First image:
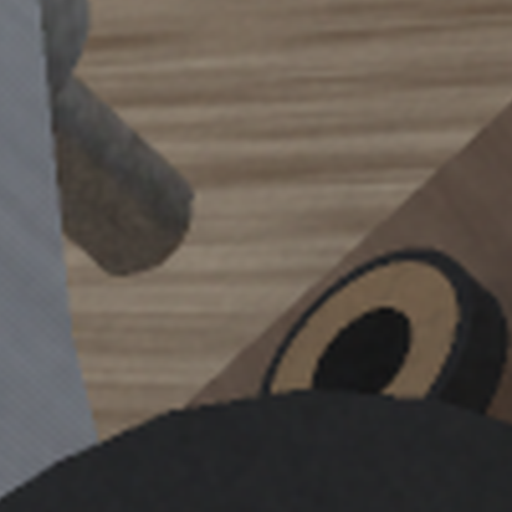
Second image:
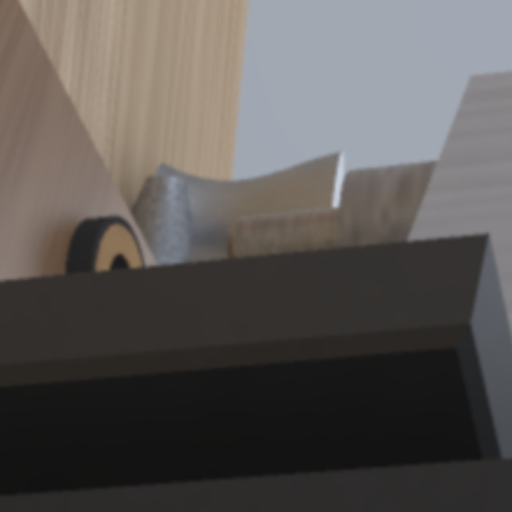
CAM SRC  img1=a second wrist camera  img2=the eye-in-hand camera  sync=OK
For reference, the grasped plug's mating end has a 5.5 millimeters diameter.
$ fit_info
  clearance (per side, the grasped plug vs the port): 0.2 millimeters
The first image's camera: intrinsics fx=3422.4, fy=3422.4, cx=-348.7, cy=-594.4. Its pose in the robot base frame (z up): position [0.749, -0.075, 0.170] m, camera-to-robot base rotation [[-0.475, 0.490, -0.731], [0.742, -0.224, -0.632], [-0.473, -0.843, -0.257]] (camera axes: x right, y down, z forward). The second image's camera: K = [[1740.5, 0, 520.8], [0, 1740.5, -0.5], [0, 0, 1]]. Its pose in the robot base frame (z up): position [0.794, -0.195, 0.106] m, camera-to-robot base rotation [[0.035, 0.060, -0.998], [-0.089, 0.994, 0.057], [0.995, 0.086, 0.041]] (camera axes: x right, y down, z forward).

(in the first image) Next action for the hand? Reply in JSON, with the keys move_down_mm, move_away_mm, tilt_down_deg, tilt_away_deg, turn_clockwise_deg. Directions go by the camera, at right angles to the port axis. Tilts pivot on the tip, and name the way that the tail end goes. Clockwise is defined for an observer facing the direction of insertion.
{"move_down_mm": -2.1, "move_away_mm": -1.2, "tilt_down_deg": 0, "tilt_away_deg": 0, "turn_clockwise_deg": 0}
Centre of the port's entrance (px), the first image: (361, 361)
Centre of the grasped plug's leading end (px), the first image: (158, 237)
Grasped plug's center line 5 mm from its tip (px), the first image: (83, 167)
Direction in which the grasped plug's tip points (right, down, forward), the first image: [0.70, 0.67, 0.24]
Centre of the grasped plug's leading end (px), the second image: (234, 249)
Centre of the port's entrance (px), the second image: (120, 286)
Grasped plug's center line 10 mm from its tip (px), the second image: (346, 238)
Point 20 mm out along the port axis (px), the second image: (340, 263)
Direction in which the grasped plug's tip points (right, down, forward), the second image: [-0.98, 0.12, 0.15]
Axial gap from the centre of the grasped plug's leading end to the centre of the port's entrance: 11.0 mm
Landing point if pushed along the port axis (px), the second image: (113, 262)
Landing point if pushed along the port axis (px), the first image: (319, 386)
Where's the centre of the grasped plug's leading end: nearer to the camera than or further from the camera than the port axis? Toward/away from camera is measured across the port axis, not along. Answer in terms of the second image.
Nearer
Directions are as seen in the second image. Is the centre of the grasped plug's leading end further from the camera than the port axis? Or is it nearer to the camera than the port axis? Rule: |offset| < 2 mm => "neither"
neither
